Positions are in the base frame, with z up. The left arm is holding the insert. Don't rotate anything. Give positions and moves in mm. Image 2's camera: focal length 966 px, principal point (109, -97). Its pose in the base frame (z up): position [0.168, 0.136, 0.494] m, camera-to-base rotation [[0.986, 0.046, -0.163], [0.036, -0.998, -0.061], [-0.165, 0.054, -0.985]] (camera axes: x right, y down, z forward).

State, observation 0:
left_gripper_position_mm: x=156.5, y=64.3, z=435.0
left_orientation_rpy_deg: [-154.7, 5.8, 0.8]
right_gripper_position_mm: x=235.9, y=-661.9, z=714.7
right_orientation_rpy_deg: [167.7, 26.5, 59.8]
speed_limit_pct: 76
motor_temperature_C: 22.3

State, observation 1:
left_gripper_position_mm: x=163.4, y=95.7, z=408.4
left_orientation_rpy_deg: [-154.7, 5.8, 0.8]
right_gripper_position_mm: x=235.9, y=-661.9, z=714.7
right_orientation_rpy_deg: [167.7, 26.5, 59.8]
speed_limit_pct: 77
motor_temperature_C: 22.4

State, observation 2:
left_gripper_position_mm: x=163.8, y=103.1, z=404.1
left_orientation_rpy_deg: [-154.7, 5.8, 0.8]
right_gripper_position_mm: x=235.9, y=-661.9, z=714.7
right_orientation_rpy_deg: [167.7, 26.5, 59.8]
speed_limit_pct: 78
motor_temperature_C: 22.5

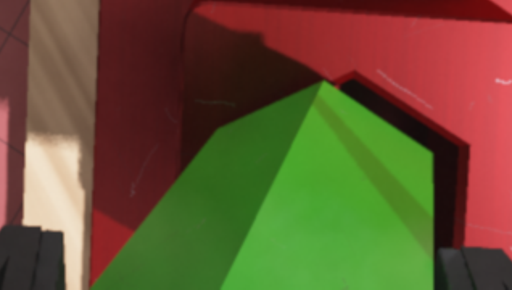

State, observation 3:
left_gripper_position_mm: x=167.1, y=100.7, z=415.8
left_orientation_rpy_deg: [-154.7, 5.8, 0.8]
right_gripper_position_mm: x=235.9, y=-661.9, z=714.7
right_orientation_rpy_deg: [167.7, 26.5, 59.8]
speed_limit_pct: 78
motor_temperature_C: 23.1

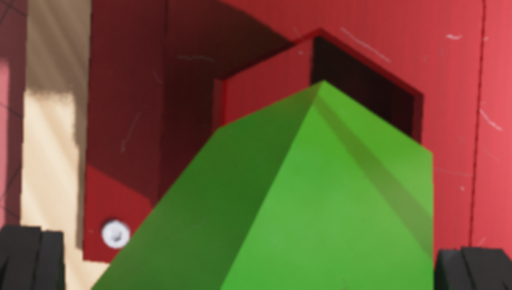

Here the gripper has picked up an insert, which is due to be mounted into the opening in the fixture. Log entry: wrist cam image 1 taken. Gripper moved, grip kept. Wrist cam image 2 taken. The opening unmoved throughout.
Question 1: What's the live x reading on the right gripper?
235.9
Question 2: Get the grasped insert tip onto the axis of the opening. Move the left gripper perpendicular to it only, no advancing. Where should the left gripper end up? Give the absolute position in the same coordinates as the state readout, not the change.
x=167.1, y=102.4, z=415.8
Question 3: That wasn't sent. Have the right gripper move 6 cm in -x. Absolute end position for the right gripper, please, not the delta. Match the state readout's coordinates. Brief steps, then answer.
Now at x=235.9, y=-661.9, z=714.7
Move by x=-60.0, y=0.0, z=0.0
x: 235.9 - 60.0 = 175.9
y: -661.9 + 0.0 = -661.9
z: 714.7 + 0.0 = 714.7
Answer: x=175.9, y=-661.9, z=714.7
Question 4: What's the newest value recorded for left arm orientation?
[-154.7, 5.8, 0.8]
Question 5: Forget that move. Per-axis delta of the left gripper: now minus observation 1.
x=3.7, y=5.0, z=7.4
